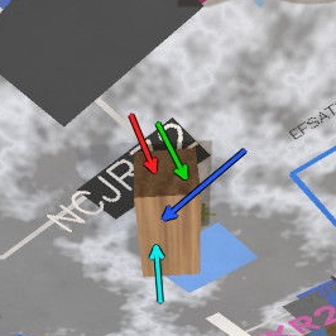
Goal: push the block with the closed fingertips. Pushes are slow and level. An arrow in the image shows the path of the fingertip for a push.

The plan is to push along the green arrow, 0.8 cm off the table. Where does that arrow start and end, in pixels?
From [158, 124] to [185, 177]

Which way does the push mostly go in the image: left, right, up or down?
down

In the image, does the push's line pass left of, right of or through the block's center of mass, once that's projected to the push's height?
Right of it

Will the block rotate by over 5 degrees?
Yes
